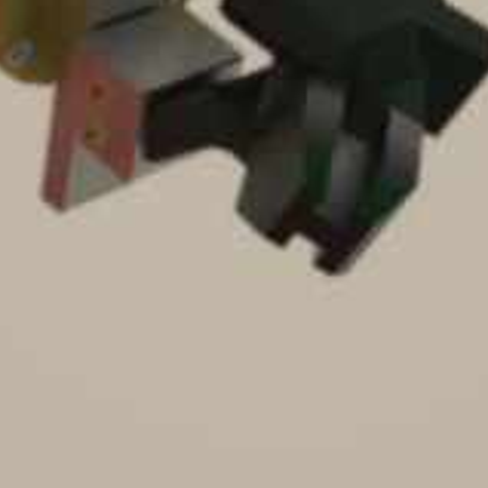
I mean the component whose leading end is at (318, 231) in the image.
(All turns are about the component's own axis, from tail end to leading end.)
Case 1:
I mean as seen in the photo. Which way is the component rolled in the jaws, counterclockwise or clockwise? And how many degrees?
19.6° clockwise
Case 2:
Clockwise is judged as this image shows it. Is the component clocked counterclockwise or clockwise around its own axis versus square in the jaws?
clockwise
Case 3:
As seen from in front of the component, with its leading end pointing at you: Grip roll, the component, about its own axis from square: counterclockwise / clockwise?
clockwise
